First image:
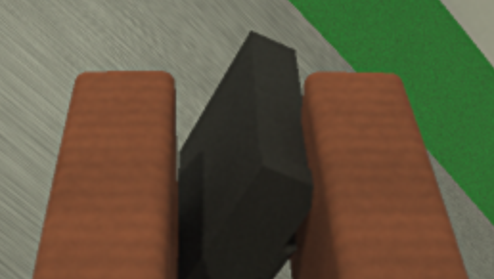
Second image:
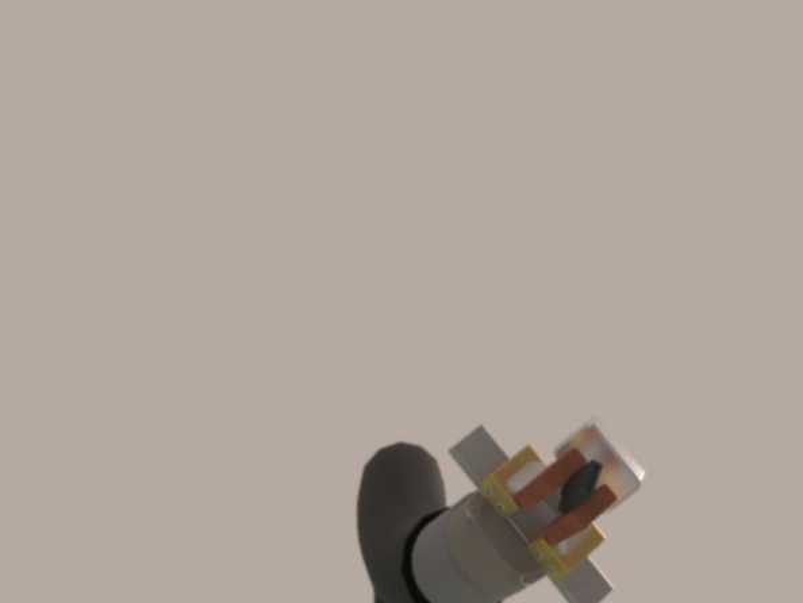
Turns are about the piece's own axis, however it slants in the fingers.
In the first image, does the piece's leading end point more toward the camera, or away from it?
away
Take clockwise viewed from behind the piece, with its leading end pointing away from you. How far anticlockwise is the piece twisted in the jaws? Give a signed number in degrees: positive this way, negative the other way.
-26
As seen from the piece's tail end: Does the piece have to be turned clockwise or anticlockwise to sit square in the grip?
anticlockwise
